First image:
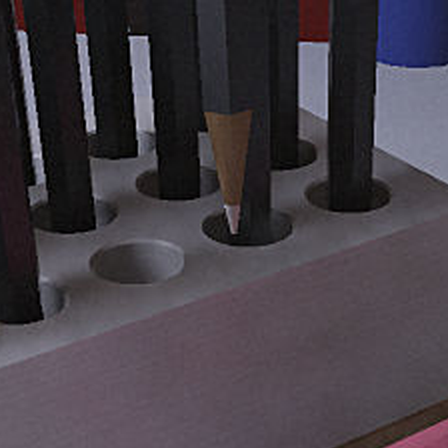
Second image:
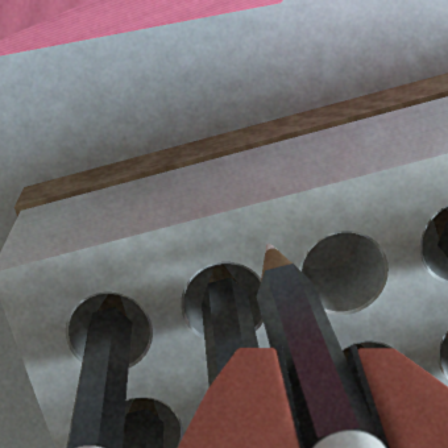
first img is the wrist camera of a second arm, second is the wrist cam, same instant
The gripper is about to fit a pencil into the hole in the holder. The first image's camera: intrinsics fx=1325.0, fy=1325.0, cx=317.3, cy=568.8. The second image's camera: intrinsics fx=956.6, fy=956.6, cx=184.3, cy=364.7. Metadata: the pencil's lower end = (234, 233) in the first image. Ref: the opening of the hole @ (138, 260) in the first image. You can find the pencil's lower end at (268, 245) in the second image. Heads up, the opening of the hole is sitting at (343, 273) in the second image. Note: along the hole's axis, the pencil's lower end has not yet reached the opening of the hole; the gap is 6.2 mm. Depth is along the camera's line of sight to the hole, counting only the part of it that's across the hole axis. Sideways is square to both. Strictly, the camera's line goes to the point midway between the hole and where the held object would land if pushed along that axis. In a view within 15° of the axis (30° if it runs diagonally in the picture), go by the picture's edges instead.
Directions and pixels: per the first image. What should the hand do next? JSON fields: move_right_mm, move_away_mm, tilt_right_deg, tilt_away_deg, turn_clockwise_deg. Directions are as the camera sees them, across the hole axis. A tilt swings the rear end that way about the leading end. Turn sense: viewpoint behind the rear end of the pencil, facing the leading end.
{"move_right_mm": -17.2, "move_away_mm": 3.2, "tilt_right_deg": 1, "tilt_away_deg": 0, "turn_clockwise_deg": 0}
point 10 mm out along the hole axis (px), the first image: (133, 208)
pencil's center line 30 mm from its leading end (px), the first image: (225, 60)
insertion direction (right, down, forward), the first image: [-0.01, 0.76, 0.65]
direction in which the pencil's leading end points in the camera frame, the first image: [0.00, 0.76, 0.65]
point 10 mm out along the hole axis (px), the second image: (352, 291)
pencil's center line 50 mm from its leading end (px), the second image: (308, 359)
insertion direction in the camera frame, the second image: [-0.02, -0.43, 0.90]
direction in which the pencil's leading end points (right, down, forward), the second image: [-0.03, -0.43, 0.90]
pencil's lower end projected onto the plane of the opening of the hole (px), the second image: (265, 235)
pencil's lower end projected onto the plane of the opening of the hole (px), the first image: (235, 265)
